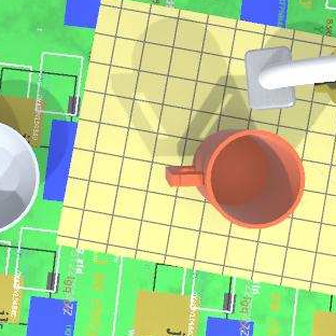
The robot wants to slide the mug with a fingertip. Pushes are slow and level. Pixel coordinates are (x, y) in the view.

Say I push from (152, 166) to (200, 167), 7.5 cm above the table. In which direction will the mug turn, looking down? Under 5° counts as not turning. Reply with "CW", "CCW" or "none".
none
